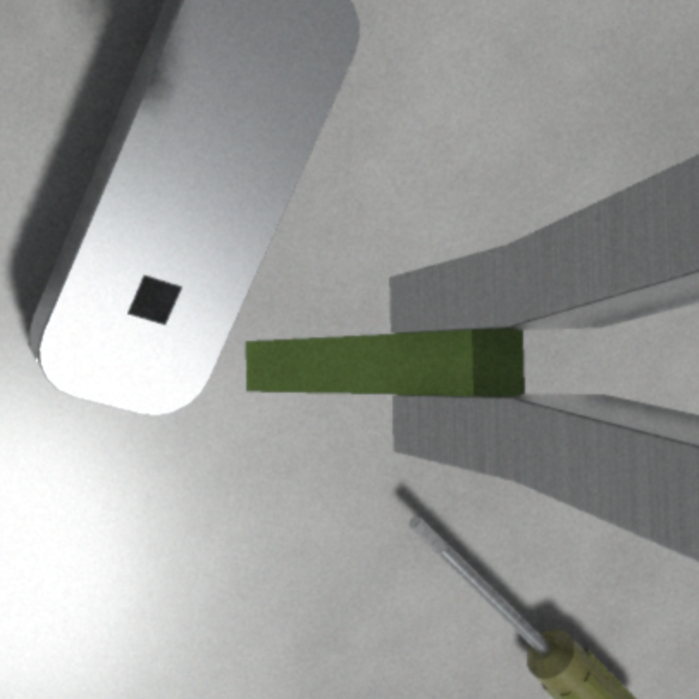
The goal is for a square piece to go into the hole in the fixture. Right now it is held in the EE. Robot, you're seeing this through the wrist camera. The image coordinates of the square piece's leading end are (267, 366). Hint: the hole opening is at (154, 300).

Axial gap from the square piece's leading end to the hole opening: 43.1 mm

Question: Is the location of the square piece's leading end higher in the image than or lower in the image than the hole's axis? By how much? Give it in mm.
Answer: Higher, 6.7 mm

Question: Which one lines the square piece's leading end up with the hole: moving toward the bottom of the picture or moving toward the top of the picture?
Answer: Down
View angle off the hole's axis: 27.8°
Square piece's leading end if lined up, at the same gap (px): (238, 412)

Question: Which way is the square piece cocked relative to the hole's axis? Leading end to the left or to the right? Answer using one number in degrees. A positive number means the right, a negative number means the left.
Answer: -10.6

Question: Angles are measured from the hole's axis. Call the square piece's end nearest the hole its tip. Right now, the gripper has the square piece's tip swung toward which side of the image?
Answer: Left
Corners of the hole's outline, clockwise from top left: (143, 274), (182, 286), (165, 325), (126, 314)

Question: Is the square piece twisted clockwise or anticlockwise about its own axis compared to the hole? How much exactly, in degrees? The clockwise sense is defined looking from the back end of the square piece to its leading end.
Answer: Anticlockwise, 15.1°

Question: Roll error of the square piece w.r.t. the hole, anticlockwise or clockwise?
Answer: Anticlockwise
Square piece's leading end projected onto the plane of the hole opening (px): (178, 260)

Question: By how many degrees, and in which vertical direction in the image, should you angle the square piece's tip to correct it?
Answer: 23.2° up

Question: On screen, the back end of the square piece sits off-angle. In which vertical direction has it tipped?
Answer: Up
